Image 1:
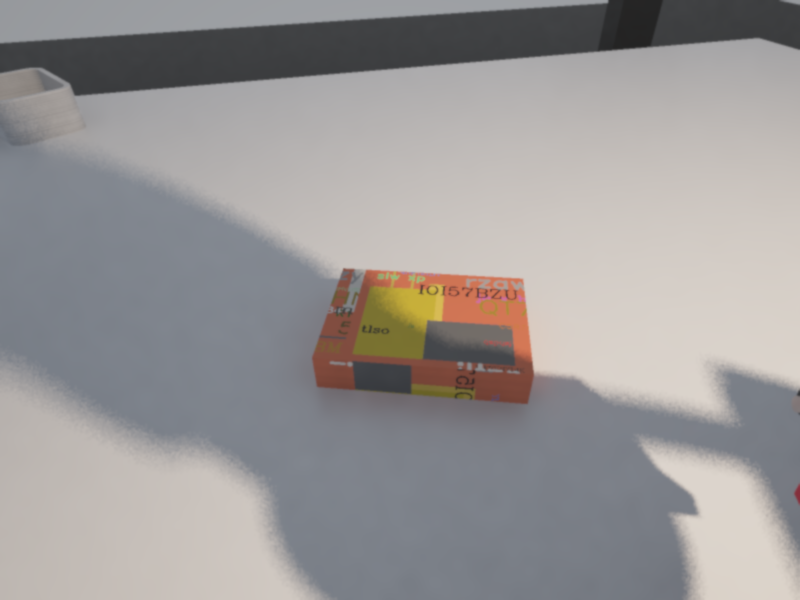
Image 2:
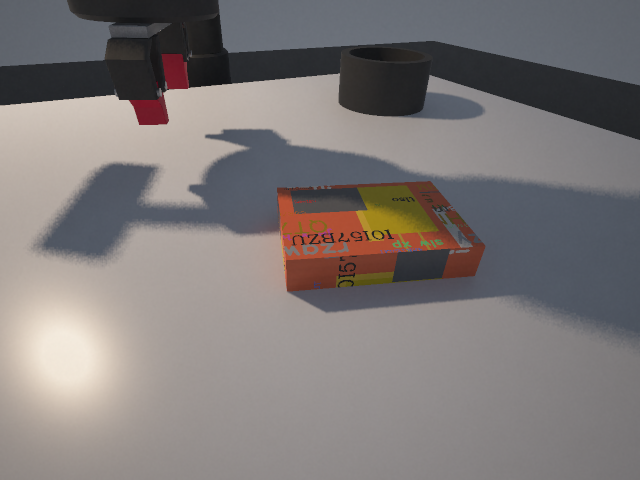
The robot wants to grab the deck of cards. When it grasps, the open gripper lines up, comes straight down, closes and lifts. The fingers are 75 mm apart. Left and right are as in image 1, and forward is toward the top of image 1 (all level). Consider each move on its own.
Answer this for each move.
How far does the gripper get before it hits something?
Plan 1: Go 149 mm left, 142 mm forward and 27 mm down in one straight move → About 134 mm
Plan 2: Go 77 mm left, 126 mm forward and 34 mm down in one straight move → About 104 mm
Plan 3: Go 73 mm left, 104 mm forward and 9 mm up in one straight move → All the way
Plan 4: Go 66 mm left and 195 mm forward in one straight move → All the way
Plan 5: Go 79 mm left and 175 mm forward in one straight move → All the way
